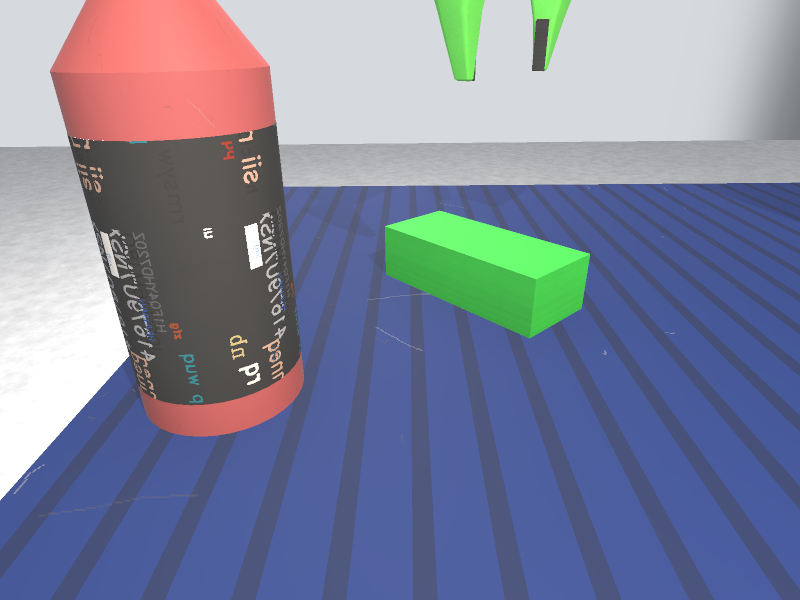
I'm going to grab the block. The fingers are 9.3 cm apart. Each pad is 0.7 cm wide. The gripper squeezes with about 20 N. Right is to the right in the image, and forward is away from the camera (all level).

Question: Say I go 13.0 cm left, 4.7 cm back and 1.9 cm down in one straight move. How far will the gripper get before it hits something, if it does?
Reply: About 8.1 cm
